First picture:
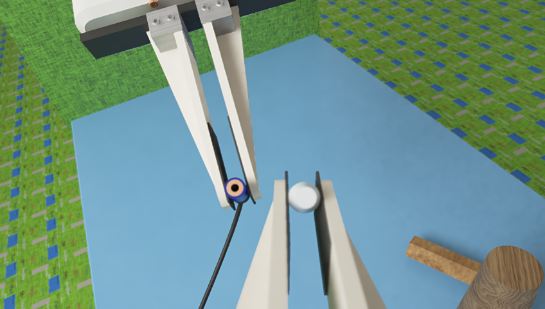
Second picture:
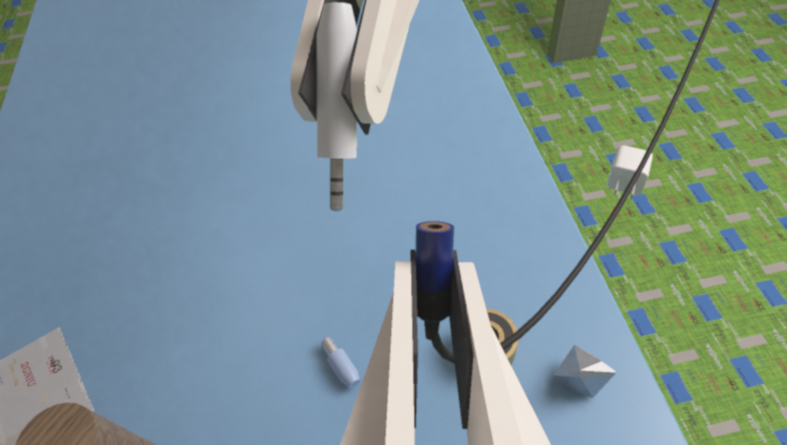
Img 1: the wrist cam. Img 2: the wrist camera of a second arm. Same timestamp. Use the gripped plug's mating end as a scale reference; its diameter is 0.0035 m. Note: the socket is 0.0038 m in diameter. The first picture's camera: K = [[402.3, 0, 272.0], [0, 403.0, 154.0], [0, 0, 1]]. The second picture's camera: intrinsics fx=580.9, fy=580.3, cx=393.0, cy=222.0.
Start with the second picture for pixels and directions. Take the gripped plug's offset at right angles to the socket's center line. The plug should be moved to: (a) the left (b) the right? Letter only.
b

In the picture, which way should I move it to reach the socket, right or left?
right

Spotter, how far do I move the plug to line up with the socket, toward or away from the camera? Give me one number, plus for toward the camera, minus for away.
+12.9 mm

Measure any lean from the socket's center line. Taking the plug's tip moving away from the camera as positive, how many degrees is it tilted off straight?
-7°

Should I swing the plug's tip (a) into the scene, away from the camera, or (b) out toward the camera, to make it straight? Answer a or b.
a

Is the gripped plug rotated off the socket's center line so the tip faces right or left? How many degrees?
1 degree left

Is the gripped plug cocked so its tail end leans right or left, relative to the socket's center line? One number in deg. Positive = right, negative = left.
1

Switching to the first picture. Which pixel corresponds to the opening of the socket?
(234, 187)

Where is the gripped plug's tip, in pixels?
(298, 197)

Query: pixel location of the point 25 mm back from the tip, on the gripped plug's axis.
(301, 197)

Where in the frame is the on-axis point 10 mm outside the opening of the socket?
(231, 184)

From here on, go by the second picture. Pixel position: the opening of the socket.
(435, 226)

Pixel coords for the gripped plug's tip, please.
(336, 210)

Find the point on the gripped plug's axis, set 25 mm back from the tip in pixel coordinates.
(337, 113)

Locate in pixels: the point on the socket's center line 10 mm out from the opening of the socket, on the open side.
(436, 186)

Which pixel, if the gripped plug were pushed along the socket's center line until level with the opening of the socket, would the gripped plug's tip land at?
(336, 211)

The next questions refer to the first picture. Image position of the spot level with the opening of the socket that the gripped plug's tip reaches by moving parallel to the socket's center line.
(298, 197)

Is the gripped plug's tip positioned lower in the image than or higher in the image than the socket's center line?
Lower

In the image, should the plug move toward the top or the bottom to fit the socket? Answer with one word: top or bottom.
top
